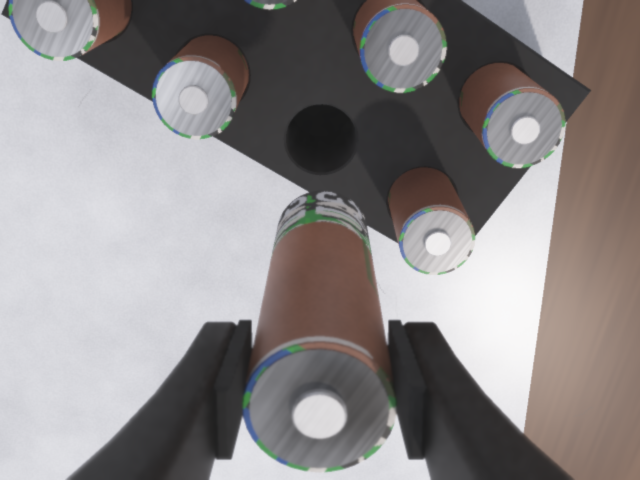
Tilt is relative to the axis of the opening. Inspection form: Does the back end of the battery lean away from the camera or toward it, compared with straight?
The back end leans 5° toward the camera.

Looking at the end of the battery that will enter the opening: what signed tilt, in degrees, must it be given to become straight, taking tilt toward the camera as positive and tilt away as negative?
5°

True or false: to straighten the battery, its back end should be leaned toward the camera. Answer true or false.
false

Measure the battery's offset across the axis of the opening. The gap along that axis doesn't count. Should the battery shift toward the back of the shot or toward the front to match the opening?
Toward the front
